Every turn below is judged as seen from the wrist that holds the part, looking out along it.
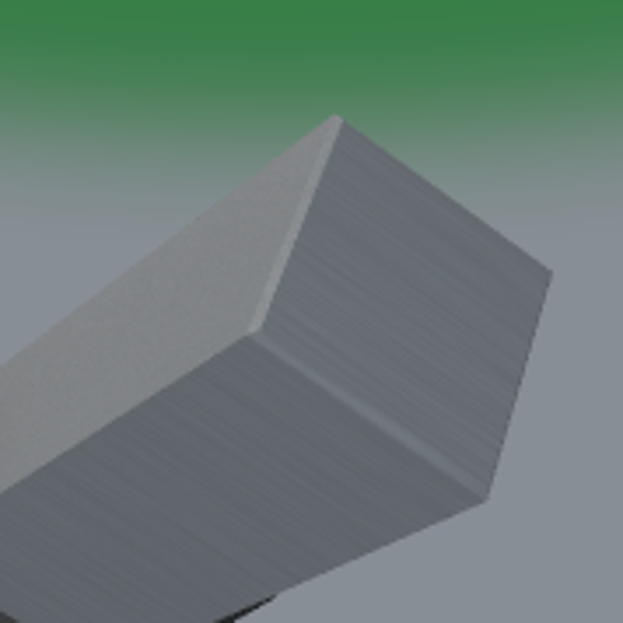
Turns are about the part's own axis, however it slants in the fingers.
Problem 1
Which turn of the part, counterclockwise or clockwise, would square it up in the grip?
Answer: Clockwise
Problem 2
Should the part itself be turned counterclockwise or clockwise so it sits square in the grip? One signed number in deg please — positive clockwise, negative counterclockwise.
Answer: 16.9
